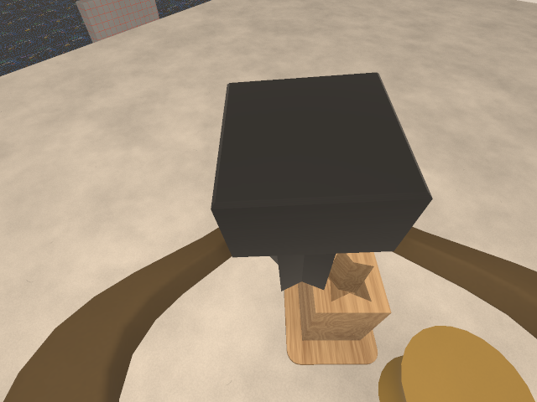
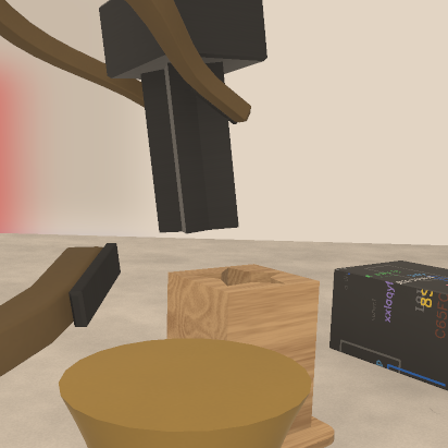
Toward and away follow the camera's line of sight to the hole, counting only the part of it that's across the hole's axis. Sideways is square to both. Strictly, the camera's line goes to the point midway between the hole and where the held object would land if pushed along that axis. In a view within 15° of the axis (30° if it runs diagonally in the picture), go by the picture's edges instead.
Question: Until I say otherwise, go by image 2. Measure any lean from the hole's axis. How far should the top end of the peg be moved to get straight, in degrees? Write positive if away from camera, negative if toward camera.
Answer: -2°

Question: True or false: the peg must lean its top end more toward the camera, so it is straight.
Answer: True

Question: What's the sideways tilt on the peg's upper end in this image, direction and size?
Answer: Left, 8°

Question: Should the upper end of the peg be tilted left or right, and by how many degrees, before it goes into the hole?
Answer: Right, 8 degrees

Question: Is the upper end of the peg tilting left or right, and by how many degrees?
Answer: Left, 8 degrees

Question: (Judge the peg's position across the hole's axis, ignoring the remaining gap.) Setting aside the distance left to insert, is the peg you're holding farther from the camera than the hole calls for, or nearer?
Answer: Farther

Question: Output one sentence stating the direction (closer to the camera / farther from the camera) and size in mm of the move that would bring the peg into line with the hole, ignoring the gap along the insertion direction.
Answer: Move it 21 mm closer to the camera.

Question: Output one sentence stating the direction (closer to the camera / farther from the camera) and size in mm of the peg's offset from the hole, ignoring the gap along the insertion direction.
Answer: The peg is 21 mm farther from the camera.

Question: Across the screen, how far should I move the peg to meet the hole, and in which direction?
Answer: 15 mm to the right
